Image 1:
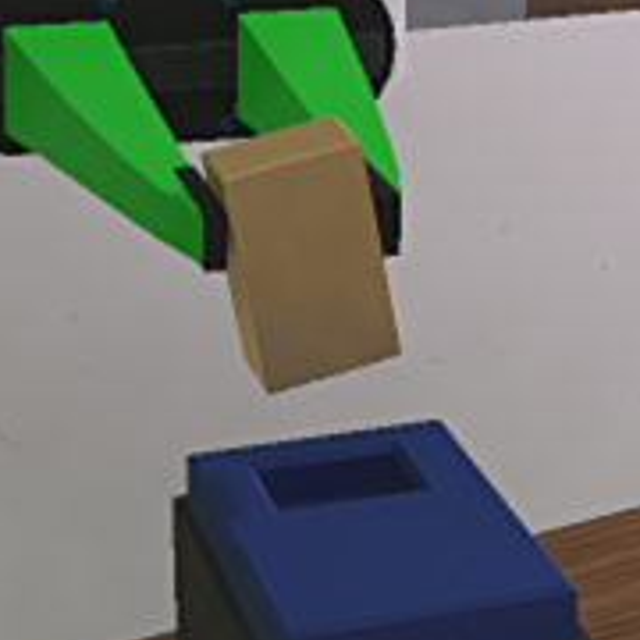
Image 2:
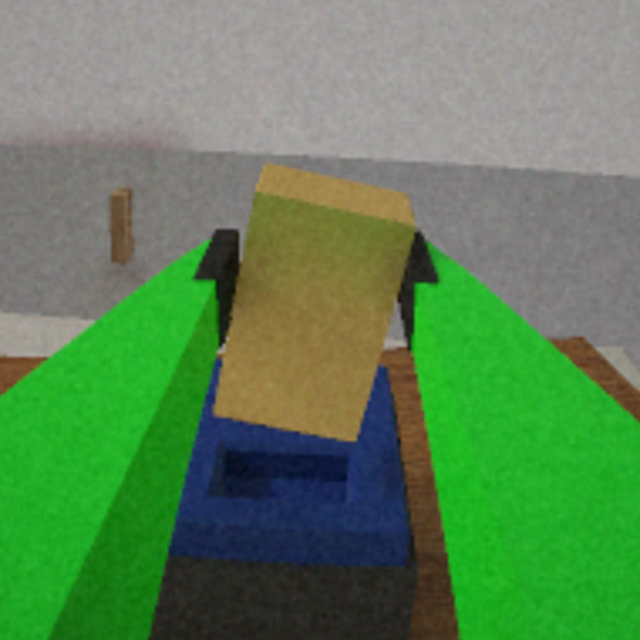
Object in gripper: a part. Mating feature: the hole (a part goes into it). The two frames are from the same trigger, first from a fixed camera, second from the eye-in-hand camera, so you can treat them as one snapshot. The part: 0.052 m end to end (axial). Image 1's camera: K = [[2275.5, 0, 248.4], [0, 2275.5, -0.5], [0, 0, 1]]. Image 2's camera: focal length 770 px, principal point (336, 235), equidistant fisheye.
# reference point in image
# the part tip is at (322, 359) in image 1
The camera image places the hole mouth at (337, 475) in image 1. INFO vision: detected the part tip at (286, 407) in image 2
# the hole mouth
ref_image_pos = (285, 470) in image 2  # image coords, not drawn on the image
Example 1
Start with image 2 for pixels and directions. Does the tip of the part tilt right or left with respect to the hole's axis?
Left
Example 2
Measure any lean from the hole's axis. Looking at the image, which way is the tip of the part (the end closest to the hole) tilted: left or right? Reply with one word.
left
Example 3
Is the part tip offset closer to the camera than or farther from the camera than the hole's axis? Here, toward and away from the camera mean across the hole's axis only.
Closer
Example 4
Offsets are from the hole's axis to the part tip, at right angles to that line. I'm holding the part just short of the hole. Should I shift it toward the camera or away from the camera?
I should shift it away from the camera.
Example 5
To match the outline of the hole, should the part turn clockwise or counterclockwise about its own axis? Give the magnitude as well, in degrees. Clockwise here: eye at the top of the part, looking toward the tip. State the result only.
0.0°
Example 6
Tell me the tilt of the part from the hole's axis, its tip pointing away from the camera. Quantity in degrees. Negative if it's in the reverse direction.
1.6
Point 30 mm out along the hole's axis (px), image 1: (335, 350)
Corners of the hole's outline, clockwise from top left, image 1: (254, 464), (391, 444), (421, 485), (279, 507)
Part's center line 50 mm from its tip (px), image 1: (280, 153)
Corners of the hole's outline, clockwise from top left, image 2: (225, 444), (349, 450), (350, 499), (215, 492)
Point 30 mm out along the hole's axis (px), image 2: (287, 366)
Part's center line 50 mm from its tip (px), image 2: (335, 198)
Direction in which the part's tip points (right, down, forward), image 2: [-0.22, 0.92, 0.33]
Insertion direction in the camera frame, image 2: [-0.05, 0.95, 0.32]
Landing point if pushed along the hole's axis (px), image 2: (284, 491)
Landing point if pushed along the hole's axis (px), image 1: (324, 458)
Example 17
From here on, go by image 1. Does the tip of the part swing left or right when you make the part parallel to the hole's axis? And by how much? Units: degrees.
Left, 9.8°
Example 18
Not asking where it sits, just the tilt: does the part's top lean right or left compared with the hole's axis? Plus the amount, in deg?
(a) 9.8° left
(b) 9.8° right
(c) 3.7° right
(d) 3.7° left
a
